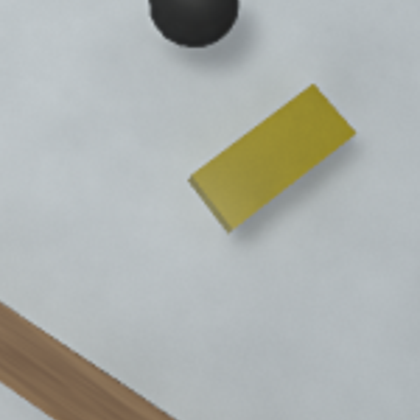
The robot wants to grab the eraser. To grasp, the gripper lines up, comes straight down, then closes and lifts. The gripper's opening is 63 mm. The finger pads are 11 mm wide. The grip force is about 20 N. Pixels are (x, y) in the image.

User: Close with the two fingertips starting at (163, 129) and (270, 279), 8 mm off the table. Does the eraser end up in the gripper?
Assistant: Yes
